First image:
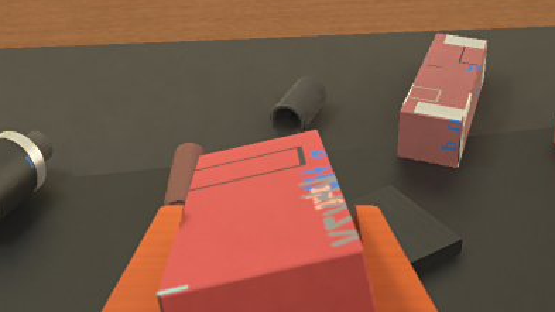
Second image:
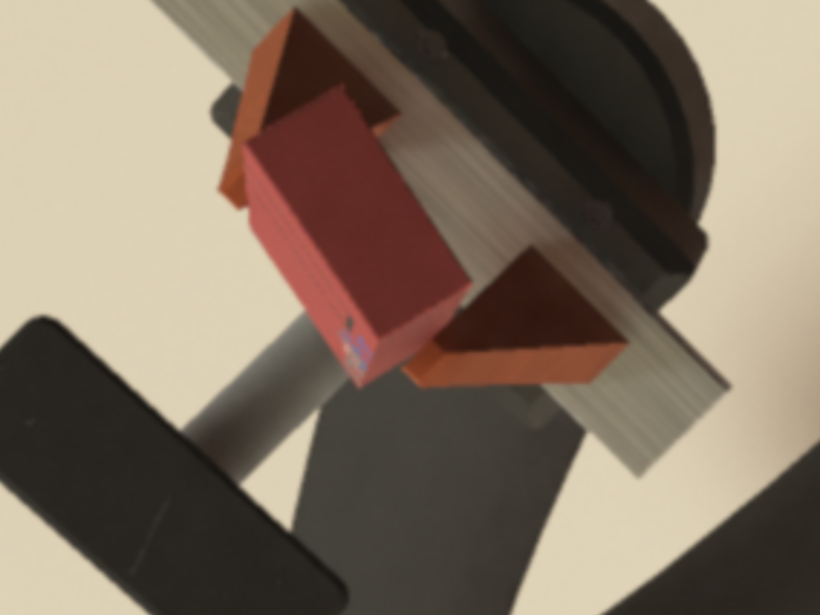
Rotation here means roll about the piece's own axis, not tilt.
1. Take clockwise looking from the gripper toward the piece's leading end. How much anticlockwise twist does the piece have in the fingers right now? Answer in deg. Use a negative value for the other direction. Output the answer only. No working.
13

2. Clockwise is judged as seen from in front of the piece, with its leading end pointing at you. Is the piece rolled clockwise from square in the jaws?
yes
